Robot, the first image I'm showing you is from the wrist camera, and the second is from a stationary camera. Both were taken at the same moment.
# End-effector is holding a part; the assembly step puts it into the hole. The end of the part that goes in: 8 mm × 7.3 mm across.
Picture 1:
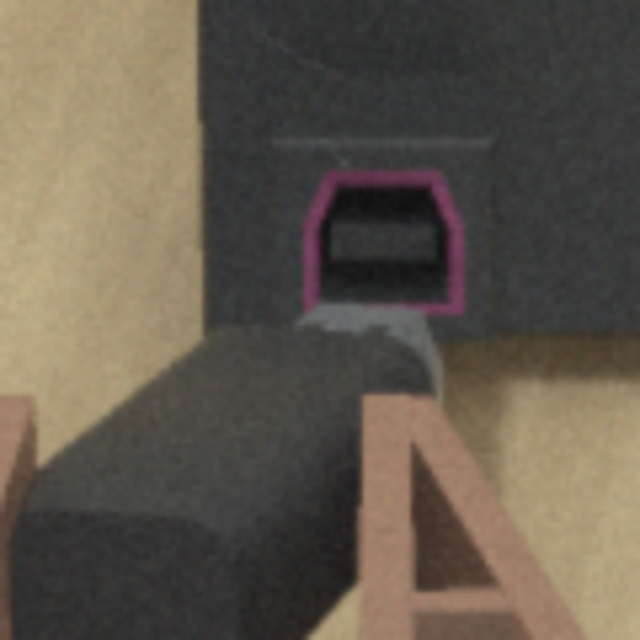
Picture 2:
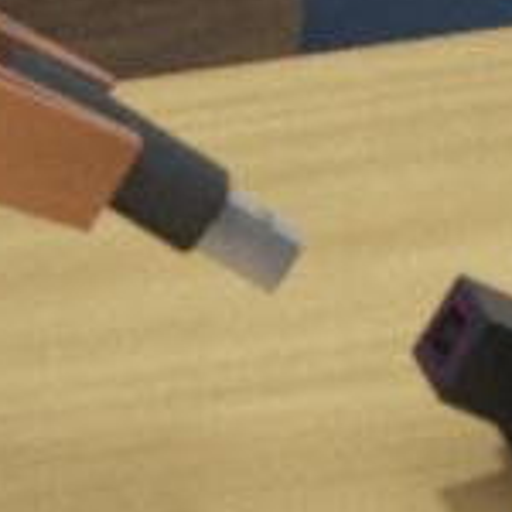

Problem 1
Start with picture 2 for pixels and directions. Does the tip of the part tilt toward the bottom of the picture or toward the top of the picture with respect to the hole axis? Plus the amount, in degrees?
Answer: 8.2° down
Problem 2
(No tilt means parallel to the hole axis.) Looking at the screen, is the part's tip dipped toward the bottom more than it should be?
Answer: Yes
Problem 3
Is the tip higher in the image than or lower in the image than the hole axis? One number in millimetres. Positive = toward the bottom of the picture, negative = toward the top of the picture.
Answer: -0.3
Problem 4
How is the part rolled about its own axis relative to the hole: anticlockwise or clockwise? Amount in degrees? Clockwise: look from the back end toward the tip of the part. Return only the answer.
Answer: 0.0°
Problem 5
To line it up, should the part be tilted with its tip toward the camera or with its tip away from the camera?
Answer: Tilt it 12.4° with its tip away from the camera.
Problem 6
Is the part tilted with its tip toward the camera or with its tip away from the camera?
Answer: It's tilted 12.4° with its tip toward the camera.
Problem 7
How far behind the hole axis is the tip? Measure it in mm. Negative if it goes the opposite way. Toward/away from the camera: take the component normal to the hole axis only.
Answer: 0.5
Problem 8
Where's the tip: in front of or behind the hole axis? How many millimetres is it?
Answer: 0.5 mm behind
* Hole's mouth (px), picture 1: (383, 243)
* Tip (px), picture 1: (371, 370)
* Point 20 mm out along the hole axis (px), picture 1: (383, 343)
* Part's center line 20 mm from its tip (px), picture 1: (271, 464)
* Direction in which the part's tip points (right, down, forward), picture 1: [0.22, -0.26, 0.94]
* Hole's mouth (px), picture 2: (447, 335)
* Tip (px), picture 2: (287, 263)
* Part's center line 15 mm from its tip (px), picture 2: (188, 201)
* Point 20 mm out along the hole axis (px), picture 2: (320, 279)
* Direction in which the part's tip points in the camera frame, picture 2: [0.79, 0.55, 0.25]
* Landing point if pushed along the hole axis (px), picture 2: (446, 332)
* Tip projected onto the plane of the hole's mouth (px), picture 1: (373, 242)
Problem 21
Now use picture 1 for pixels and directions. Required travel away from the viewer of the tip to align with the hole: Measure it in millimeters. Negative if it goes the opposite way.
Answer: 0.1
